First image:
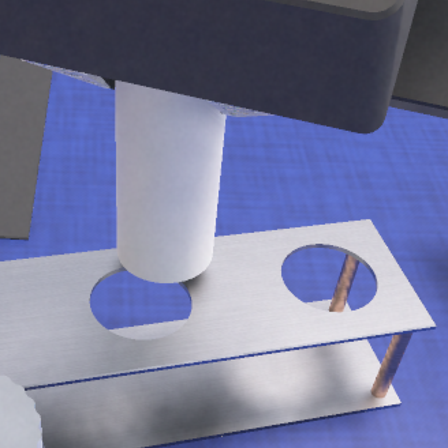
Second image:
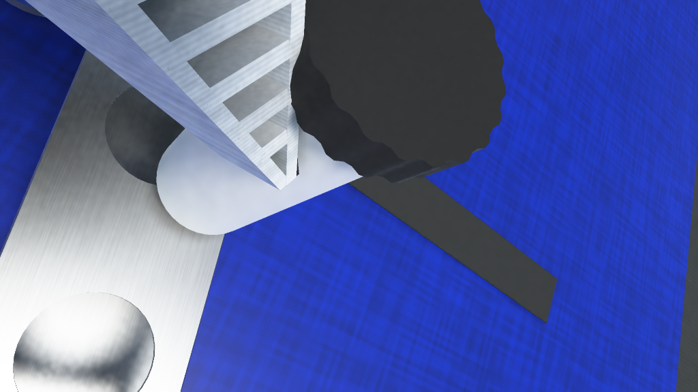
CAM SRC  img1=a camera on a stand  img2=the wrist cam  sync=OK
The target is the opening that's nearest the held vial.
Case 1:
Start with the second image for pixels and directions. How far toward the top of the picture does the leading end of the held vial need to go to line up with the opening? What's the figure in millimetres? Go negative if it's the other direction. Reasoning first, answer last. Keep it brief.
Leading end at (210, 183), opening at (165, 132)
Gap along the axis ≈ 4.0 mm
Pushed straight in, it lands at (206, 186)
Its miss has a component of 47.4 px toward the bottom of the picture
Scale that way ≈ 3.59 px/mm
Offset = 47.4 / 3.59 = 13.2 mm
=> 13.2
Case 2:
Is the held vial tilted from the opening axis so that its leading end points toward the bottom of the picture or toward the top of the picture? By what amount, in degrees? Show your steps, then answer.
Leading end at (210, 183)
50 mm back along its center line: (298, 121)
If it were straight, that would be at (289, 128)
The difference has a component of 8.8 px toward the top of the picture
At about 5.15 px/mm, that's 8.8 / 5.15 = 1.7 mm
Its top leans asin(1.7 / 50) = 2° that way, so its leading end points toward the bottom of the picture
=> Down, 2°
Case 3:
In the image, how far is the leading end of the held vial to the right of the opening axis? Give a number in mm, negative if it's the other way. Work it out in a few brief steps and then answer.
Leading end at (210, 183), opening at (165, 132)
Gap along the axis ≈ 4.0 mm
Pushed straight in, it lands at (206, 186)
Its miss has a component of 44.7 px right
Scale that way ≈ 3.83 px/mm
Offset = 44.7 / 3.83 = 11.7 mm
=> 11.7
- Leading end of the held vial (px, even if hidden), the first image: (164, 252)
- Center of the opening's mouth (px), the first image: (141, 301)
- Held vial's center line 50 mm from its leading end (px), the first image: (171, 105)
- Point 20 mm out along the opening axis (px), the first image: (145, 249)
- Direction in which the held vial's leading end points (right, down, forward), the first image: [-0.04, 0.70, 0.71]
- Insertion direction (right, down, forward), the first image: [-0.08, 0.69, 0.72]
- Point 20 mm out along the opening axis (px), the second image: (183, 108)
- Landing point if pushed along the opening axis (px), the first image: (163, 262)
